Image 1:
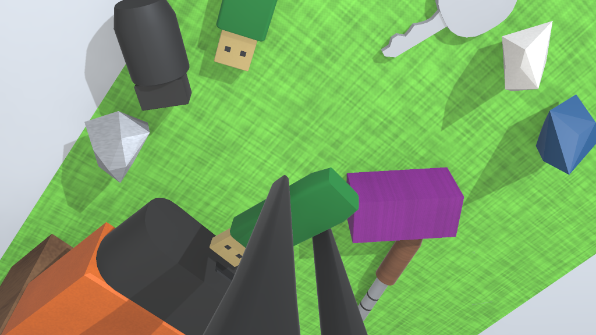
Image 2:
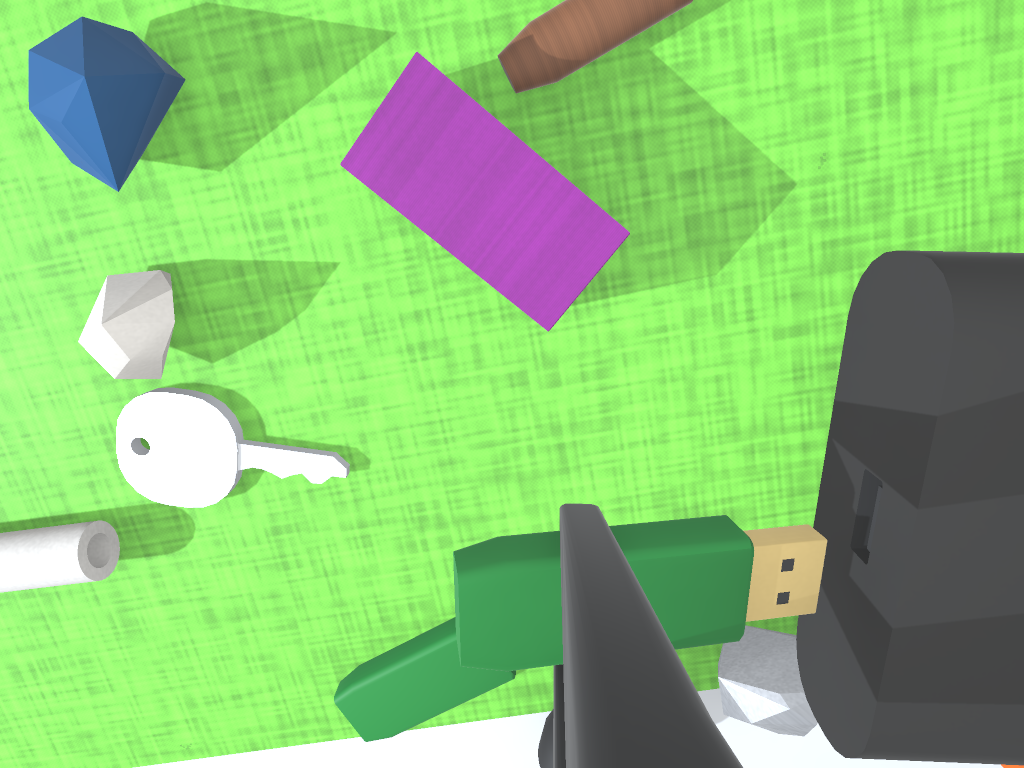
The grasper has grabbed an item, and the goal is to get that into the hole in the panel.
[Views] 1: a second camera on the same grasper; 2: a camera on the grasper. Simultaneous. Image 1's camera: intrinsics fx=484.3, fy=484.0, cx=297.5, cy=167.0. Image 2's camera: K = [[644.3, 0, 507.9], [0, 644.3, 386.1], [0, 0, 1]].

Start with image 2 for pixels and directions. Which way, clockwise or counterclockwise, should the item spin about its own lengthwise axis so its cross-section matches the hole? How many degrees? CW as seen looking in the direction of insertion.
counterclockwise, 1°

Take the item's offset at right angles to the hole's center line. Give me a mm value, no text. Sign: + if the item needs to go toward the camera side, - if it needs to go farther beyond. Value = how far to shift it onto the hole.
4.5

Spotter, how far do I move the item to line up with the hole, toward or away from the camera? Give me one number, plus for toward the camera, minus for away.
+4.5 mm

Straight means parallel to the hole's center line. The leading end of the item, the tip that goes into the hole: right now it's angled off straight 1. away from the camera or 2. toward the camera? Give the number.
1

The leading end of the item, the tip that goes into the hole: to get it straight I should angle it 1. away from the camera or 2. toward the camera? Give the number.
2

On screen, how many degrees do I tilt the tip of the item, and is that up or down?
7°, down

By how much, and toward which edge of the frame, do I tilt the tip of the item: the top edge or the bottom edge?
7° toward the bottom edge
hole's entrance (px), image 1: (228, 275)
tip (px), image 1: (223, 252)
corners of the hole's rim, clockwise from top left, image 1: (216, 260), (240, 279), (240, 289), (215, 270)
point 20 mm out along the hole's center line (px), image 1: (272, 246)
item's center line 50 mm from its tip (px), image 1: (341, 190)
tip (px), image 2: (812, 568)
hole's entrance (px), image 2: (865, 516)
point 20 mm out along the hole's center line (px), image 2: (720, 511)
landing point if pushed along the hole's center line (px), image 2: (854, 569)
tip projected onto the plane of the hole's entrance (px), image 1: (210, 261)
